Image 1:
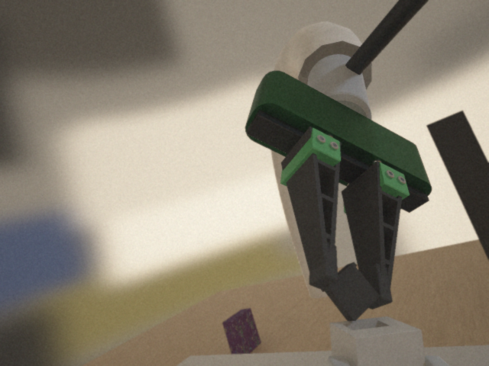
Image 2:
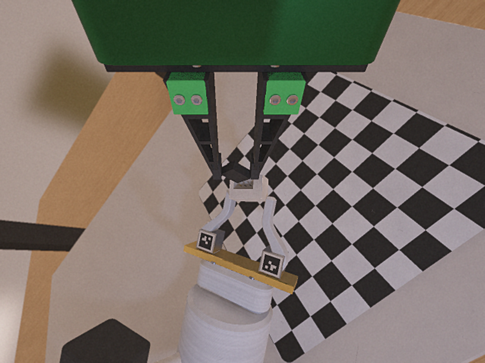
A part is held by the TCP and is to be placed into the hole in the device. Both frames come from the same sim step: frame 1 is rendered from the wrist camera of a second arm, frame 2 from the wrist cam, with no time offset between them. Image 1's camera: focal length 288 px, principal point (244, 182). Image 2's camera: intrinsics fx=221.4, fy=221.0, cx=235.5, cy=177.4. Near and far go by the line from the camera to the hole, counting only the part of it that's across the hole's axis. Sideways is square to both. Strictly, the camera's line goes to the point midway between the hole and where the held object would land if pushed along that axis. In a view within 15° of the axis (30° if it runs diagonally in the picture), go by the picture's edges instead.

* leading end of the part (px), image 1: (363, 309)
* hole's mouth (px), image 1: (365, 325)
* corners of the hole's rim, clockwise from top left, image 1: (342, 324), (378, 320), (390, 325), (352, 330)
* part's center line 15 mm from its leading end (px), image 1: (339, 278)
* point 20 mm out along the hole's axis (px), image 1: (360, 272)
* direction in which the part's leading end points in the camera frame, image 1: [0.59, 0.76, -0.27]
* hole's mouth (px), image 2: (243, 184)
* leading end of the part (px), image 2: (244, 177)
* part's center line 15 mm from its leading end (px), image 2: (228, 168)
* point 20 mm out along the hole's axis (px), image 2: (232, 178)
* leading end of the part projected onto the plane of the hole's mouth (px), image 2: (246, 178)
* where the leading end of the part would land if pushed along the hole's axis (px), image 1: (365, 321)
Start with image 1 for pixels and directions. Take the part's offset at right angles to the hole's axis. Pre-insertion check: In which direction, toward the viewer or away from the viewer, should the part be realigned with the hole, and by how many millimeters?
Toward the viewer, 5 mm
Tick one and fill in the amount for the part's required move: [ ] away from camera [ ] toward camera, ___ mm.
Toward camera, 5 mm
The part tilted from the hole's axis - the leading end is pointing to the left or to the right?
right
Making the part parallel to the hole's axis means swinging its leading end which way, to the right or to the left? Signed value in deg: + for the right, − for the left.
-34.6
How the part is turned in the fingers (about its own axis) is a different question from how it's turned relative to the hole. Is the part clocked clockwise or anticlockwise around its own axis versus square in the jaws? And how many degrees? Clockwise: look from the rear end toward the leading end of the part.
clockwise, 21.1 degrees
